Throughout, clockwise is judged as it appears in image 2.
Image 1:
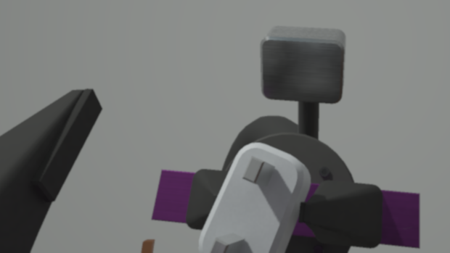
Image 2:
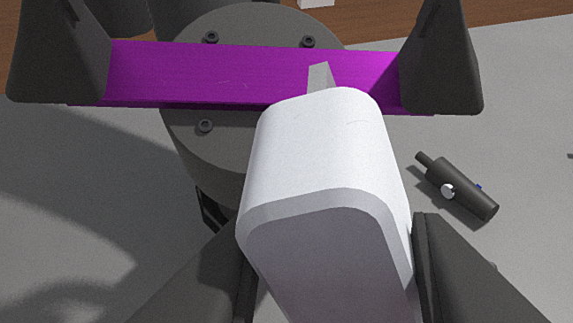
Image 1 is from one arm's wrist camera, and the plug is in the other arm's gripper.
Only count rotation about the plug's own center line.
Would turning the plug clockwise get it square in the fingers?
yes

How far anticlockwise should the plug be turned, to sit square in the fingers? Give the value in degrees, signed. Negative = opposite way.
-17
